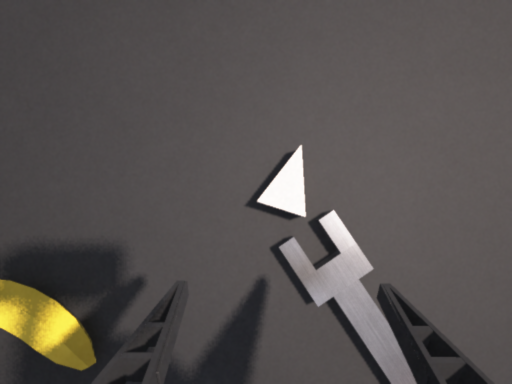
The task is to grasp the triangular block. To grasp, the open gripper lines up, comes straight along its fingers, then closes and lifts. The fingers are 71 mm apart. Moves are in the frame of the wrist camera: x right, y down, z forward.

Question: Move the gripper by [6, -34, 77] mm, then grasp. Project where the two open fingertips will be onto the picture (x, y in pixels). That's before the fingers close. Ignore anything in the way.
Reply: [224, 195] and [336, 197]

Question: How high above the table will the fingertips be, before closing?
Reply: 9 mm

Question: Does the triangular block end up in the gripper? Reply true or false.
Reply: true
